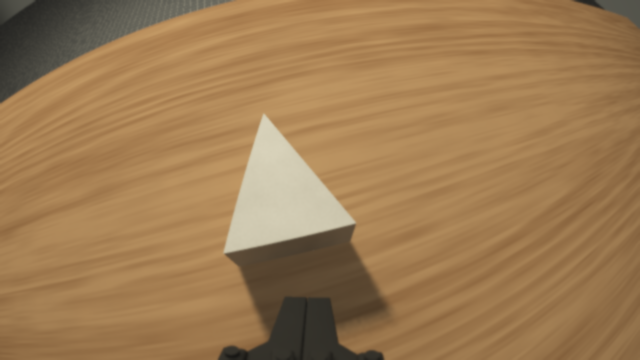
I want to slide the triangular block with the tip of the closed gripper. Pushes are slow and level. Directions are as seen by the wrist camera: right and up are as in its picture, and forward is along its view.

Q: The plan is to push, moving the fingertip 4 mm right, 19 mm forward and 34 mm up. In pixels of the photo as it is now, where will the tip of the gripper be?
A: [317, 225]

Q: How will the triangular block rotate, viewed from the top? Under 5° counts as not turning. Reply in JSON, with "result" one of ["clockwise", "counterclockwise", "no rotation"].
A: {"result": "counterclockwise"}
